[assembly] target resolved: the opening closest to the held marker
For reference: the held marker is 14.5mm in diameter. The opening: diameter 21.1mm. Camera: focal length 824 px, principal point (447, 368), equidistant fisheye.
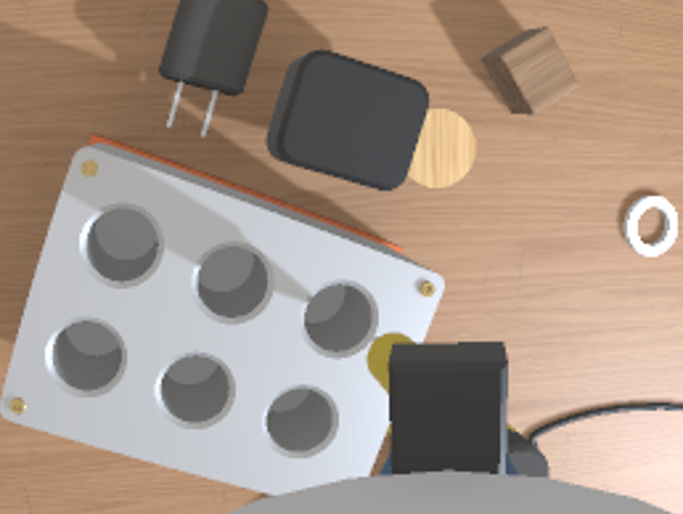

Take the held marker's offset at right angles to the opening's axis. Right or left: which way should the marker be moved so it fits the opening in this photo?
left
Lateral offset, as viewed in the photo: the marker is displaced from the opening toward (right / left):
Right
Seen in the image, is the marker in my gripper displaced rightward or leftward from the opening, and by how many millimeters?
Rightward, 8.0 mm
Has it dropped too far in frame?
Yes
